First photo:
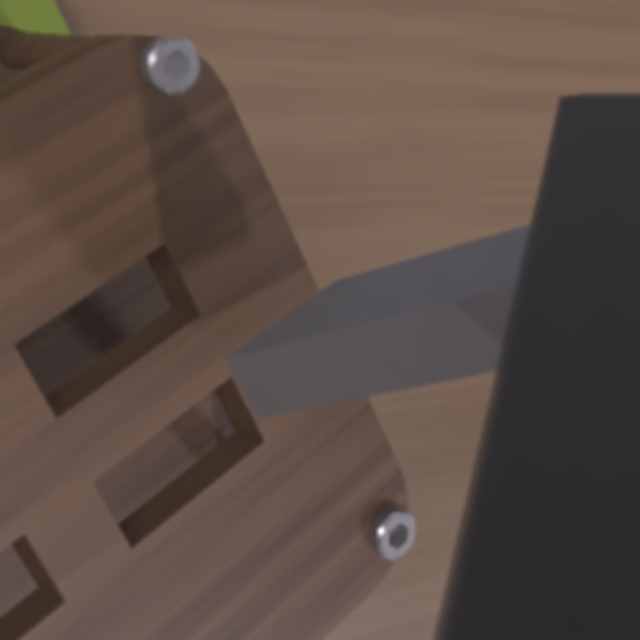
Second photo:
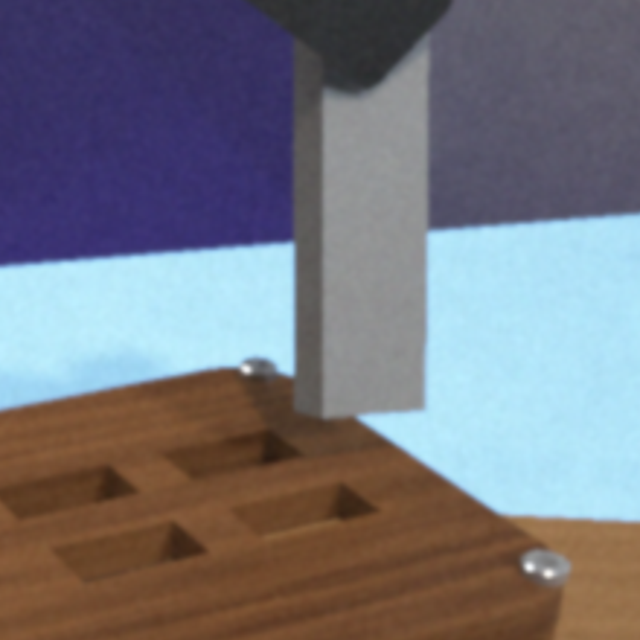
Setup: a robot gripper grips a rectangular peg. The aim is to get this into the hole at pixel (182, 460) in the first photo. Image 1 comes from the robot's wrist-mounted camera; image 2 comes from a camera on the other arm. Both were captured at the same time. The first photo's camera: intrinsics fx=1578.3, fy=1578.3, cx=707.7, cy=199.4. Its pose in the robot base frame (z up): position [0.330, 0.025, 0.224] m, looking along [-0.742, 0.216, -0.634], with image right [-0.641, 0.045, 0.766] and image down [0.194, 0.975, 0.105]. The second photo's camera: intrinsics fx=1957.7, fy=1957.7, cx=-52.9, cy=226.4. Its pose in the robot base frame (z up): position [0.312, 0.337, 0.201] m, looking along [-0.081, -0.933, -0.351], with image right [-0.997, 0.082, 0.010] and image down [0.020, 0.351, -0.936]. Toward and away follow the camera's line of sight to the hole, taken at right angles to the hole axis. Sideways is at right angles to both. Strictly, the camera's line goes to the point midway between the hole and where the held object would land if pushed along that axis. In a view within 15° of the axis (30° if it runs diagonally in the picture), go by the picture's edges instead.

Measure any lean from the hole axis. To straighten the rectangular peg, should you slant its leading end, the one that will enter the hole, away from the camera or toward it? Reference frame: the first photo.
toward
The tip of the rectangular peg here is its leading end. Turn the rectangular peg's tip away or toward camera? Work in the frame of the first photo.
toward
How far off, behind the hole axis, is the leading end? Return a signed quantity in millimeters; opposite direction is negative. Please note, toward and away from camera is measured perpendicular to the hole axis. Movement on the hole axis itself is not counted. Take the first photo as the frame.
3
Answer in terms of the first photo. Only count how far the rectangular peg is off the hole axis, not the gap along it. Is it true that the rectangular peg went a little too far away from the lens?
Yes
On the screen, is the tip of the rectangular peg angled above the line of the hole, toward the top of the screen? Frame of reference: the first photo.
No
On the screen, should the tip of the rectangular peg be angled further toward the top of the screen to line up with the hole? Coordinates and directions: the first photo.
Yes
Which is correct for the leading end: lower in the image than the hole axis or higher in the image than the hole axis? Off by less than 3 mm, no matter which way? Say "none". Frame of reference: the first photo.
Higher
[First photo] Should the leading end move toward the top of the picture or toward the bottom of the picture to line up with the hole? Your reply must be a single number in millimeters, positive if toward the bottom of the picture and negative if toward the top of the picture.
16
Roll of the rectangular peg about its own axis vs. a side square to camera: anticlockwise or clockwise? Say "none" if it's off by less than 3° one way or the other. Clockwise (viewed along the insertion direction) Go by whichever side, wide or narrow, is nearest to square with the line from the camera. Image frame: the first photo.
Anticlockwise
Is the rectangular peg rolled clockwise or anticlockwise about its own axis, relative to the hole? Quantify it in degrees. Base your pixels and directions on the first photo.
4° clockwise
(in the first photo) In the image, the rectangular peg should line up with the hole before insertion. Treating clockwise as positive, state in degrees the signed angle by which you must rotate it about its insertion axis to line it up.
-4°
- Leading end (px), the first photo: [298, 347]
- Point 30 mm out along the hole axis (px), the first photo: [341, 520]
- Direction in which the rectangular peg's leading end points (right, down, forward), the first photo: [-0.72, 0.20, 0.66]
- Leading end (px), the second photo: [360, 411]
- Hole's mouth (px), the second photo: [304, 509]
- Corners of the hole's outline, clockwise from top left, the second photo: [226, 507], [340, 481], [381, 511], [265, 539]
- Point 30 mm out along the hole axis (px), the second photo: [319, 319]
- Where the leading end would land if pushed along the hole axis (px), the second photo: [354, 467]
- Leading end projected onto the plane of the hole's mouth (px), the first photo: [251, 334]
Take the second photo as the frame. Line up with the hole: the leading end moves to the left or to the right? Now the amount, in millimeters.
7 mm left
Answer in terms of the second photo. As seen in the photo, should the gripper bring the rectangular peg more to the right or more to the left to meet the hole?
It should bring it more to the left.
